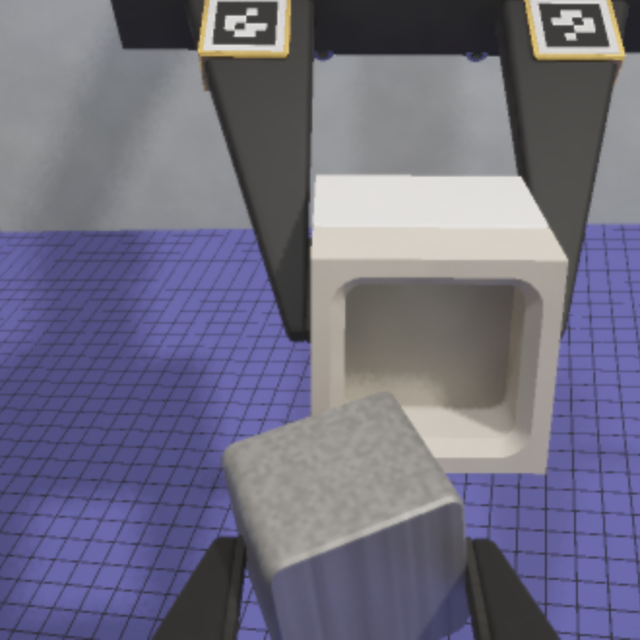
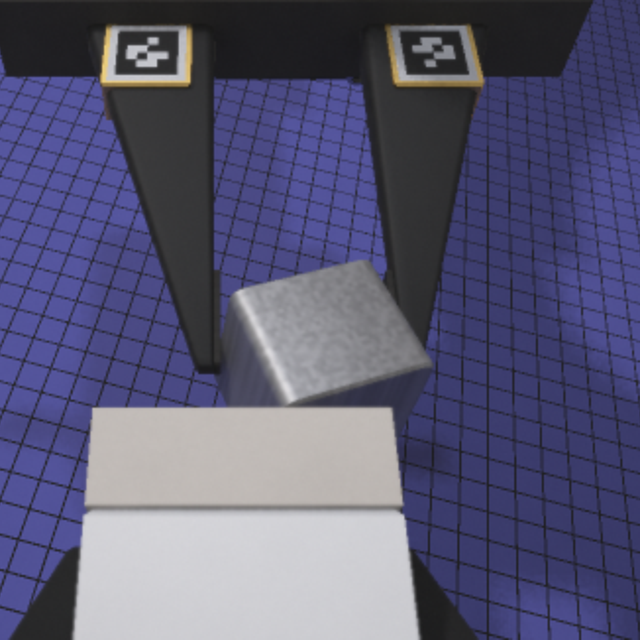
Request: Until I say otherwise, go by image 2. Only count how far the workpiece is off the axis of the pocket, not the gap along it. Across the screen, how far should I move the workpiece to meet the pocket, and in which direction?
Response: 15.1 mm to the left
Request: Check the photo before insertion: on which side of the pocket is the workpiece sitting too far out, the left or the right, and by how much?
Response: The right, 15.1 mm
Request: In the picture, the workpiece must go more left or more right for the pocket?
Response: More left
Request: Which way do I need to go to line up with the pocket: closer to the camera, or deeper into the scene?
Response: Closer to the camera.
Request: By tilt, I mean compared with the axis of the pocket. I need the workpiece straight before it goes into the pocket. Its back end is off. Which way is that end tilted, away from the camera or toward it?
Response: Away from the camera.
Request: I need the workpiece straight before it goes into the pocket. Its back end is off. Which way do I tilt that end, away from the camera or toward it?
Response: Toward the camera.
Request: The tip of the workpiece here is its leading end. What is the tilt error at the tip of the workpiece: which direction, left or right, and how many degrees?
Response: Right, 21°
